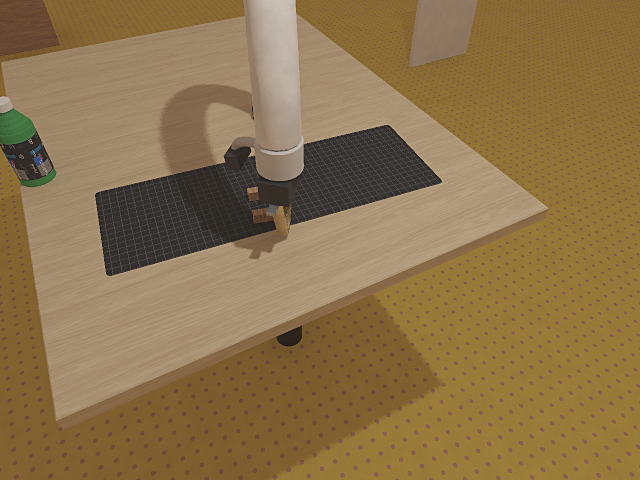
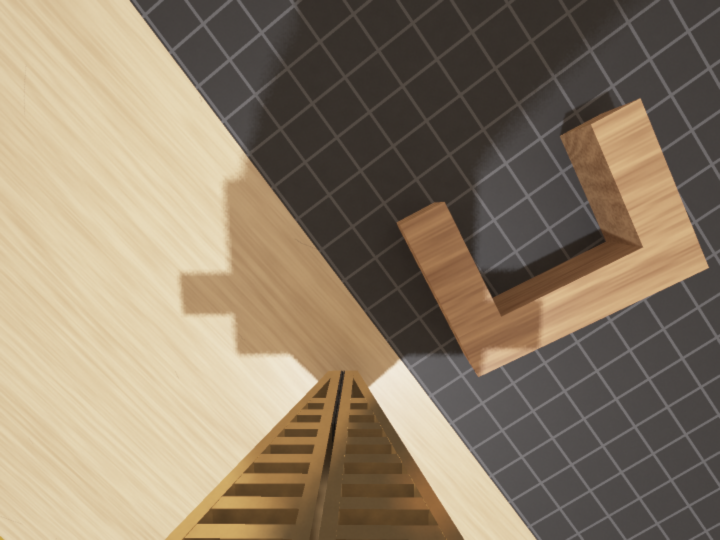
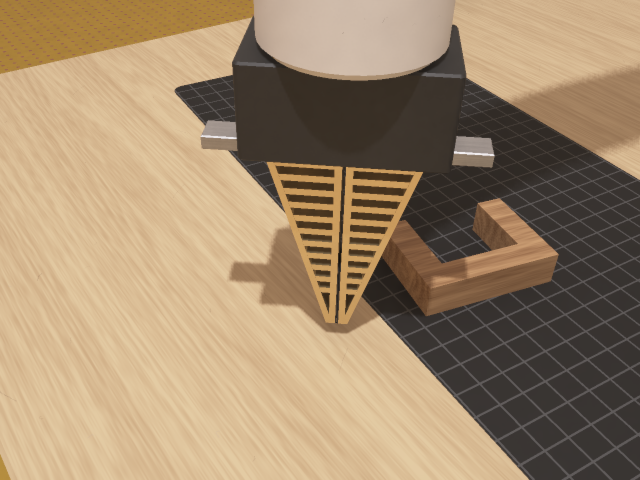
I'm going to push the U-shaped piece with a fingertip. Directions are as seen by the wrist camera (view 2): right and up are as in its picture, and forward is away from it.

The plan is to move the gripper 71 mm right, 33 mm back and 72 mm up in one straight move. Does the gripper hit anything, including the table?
Yes.
